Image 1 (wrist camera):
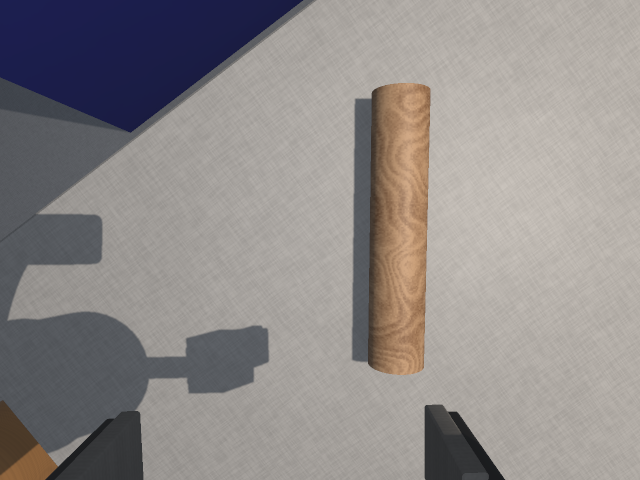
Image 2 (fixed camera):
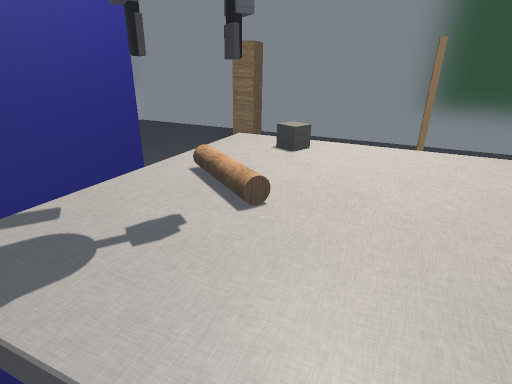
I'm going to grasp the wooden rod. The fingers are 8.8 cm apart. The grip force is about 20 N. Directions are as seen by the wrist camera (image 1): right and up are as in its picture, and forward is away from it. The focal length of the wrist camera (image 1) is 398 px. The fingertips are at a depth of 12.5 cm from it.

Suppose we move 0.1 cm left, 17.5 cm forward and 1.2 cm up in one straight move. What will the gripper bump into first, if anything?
The wooden rod

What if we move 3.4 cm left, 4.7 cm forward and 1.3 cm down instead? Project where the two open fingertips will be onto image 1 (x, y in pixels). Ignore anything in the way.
[112, 420] and [316, 415]

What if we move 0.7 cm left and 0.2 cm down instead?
[121, 453] and [403, 447]

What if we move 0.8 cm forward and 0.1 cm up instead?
[153, 431] and [417, 425]

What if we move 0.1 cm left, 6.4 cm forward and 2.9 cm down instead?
[201, 439] and [387, 435]
